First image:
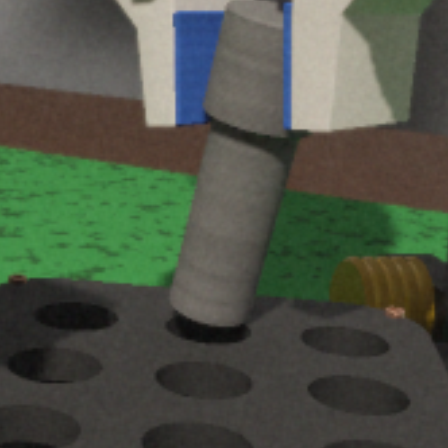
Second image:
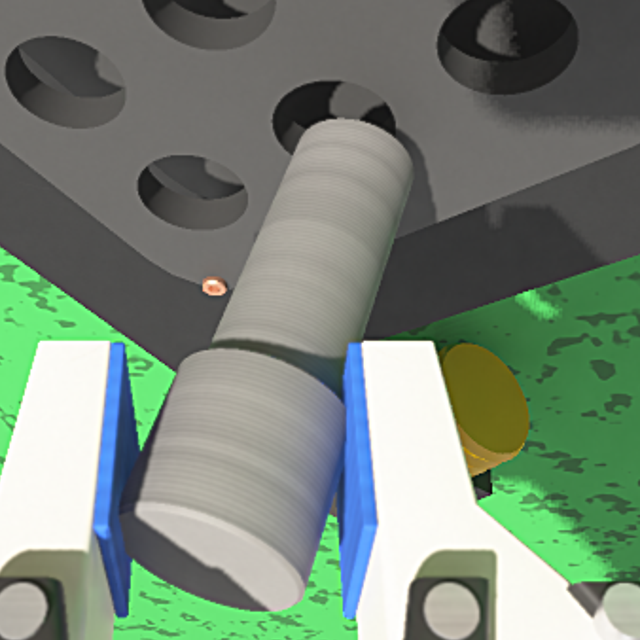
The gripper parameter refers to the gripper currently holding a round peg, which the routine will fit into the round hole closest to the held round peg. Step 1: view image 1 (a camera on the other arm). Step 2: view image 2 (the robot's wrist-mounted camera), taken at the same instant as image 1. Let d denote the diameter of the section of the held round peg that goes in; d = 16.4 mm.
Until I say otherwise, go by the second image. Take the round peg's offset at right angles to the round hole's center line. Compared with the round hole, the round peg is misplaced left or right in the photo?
Right

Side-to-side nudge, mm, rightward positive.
-4 mm

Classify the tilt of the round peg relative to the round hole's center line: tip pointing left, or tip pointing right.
Right

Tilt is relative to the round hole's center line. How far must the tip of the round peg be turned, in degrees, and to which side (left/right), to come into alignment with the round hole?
12 degrees, left

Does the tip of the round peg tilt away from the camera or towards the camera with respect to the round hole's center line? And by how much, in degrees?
0 deg

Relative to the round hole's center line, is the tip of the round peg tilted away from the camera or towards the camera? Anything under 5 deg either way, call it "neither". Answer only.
neither

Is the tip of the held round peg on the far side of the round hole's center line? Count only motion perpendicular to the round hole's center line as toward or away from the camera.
Yes
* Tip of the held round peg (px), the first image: [207, 312]
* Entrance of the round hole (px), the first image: [208, 328]
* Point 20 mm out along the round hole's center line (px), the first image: [216, 229]
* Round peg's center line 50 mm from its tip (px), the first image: [270, 71]
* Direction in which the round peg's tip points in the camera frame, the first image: [-0.17, 0.88, 0.44]
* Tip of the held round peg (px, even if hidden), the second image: [357, 155]
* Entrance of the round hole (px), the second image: [333, 126]
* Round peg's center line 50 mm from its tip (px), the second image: [237, 473]
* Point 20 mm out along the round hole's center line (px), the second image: [321, 239]
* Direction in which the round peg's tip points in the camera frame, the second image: [0.32, -0.70, 0.63]
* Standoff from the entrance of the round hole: 1 mm
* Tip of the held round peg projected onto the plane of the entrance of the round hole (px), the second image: [358, 148]
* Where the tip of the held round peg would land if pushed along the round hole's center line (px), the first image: [206, 319]

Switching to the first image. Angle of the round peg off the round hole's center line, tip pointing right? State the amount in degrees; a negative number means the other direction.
-9
